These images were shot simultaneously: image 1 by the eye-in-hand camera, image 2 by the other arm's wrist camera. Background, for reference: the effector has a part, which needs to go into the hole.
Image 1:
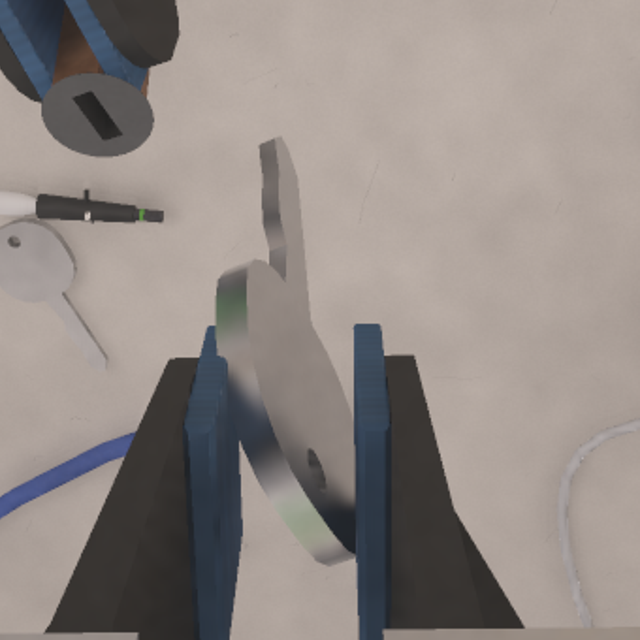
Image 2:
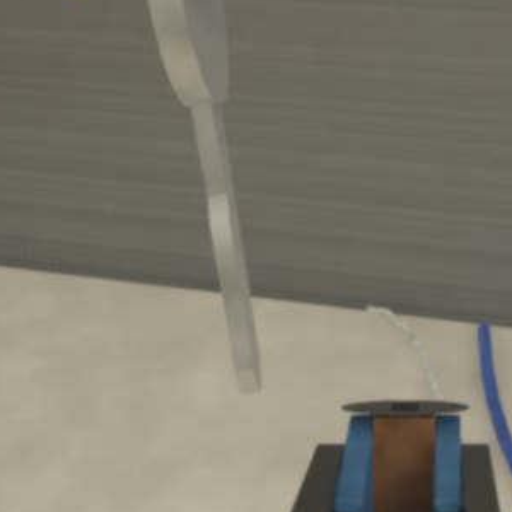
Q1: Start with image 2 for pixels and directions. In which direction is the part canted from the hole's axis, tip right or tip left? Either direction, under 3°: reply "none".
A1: Right
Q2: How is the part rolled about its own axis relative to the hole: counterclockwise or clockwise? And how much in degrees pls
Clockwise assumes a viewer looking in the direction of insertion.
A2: 1° counterclockwise
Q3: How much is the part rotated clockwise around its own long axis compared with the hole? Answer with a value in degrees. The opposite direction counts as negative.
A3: -1
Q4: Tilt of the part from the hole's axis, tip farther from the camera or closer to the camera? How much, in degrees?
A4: 7° farther
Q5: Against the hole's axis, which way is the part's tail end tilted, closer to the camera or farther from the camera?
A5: Closer
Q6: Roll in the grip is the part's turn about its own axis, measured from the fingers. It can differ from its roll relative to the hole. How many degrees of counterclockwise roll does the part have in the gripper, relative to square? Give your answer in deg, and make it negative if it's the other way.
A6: +23
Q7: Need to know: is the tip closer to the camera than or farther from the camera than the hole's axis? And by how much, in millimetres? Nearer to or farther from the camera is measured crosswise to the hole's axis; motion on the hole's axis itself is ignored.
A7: 13.2 mm farther
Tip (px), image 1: (276, 145)
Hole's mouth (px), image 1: (97, 116)
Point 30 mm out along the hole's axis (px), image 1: (71, 323)
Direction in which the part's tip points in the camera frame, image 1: [-0.07, -0.68, 0.73]
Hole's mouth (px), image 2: (405, 407)
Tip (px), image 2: (251, 391)
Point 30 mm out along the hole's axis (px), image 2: (404, 91)
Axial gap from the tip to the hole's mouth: 0.4 mm
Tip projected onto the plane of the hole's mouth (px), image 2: (251, 395)
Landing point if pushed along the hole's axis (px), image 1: (276, 143)
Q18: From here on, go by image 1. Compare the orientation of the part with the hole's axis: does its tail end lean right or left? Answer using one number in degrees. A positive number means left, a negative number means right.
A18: -2
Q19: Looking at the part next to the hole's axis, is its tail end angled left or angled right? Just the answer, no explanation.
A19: Right
